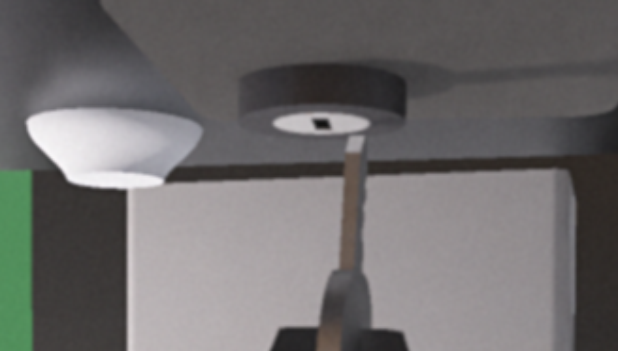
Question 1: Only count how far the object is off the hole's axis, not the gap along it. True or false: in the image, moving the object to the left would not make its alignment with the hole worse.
True

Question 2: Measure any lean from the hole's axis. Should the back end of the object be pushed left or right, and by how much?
Right, 3°

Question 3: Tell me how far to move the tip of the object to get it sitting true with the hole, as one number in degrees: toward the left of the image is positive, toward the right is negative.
3°
